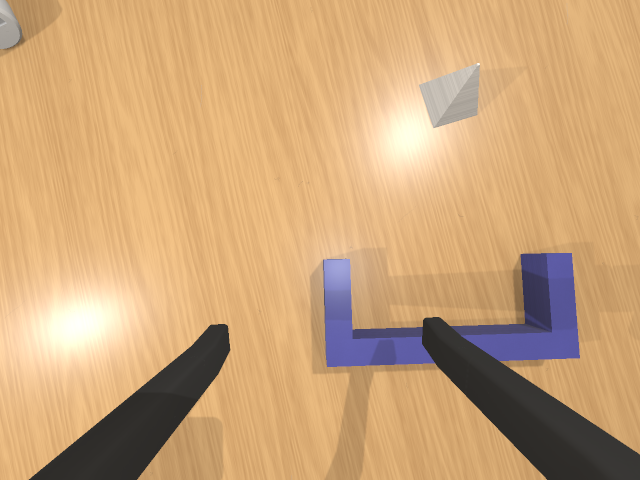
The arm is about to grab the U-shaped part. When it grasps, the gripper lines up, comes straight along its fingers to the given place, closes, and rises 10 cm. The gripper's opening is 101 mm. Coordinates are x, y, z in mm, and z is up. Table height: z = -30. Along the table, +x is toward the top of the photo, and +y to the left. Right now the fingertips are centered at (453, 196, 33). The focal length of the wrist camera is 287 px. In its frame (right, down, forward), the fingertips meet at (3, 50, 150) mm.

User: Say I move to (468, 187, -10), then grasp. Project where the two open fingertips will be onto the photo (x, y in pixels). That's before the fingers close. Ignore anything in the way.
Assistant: (262, 297) and (412, 293)

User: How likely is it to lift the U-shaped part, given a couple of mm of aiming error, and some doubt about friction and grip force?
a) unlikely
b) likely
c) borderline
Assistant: b
